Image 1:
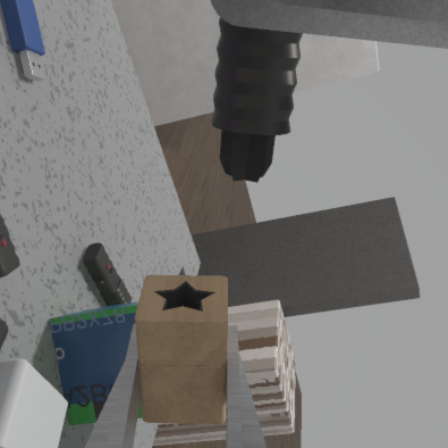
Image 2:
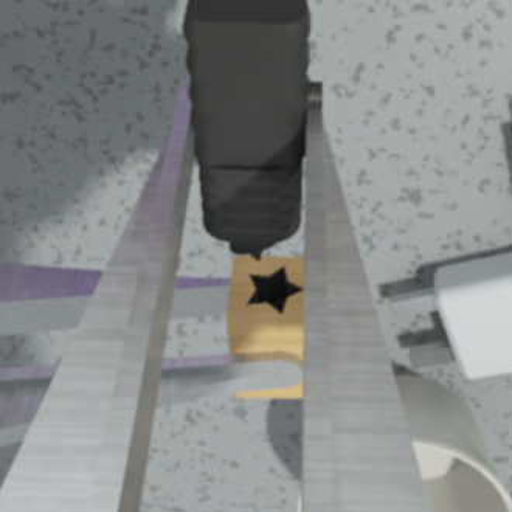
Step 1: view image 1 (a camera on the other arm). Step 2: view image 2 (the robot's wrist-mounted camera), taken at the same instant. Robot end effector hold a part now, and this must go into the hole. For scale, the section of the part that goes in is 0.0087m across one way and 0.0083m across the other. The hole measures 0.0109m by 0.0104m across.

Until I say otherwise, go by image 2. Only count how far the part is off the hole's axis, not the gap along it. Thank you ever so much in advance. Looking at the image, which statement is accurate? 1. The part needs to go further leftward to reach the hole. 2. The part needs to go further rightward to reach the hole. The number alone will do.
2
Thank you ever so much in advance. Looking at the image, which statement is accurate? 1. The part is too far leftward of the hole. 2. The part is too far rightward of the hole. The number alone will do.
1
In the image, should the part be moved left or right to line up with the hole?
Right
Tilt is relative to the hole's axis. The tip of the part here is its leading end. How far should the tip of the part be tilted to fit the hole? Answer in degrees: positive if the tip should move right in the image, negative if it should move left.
+2°
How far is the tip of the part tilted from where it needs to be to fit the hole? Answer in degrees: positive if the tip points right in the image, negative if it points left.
-2°
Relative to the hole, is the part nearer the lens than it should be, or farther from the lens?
Nearer
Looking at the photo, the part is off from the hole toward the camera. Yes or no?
Yes
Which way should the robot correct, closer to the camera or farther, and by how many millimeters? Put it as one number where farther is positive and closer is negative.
+10.2 mm
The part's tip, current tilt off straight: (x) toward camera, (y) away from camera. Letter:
y
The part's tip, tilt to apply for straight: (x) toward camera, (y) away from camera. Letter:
x
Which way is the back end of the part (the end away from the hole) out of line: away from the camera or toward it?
Toward it
